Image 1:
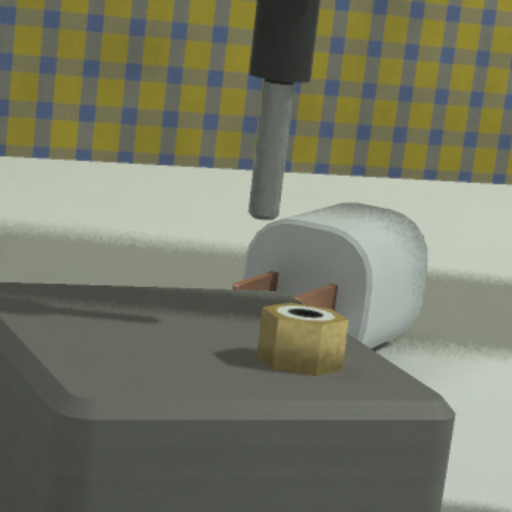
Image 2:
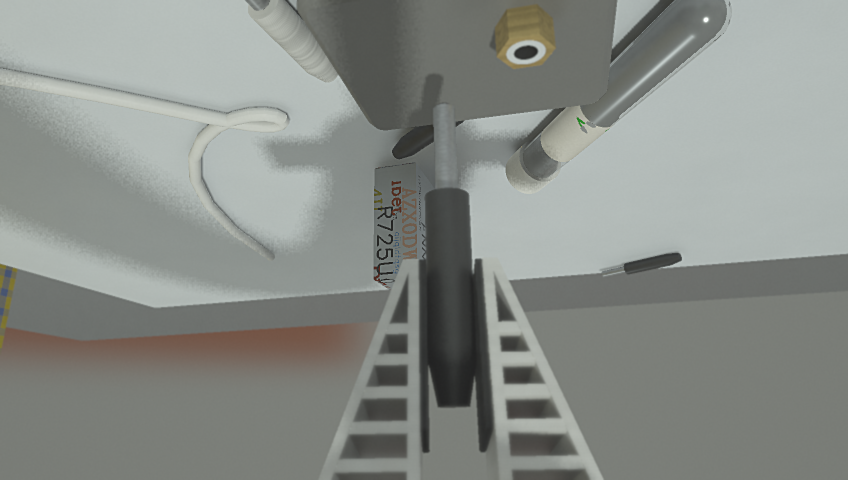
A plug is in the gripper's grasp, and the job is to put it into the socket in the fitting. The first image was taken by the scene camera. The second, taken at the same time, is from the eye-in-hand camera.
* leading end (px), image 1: (262, 218)
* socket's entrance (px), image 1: (305, 313)
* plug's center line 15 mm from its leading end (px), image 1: (276, 101)
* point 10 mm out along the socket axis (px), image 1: (315, 233)
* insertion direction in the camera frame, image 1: [-0.13, 0.95, 0.29]
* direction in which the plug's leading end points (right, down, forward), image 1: [-0.13, 0.95, 0.29]
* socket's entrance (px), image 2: (525, 52)
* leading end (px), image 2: (443, 106)
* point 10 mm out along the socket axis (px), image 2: (529, 100)
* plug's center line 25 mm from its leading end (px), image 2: (448, 233)
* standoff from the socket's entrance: 8.6 mm
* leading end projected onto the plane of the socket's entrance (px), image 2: (442, 66)
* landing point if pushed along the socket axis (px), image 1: (255, 282)
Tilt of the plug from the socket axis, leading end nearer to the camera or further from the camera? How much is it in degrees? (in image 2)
0°
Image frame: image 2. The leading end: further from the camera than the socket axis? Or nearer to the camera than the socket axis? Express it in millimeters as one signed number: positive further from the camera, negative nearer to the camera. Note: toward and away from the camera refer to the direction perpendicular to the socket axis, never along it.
2.1
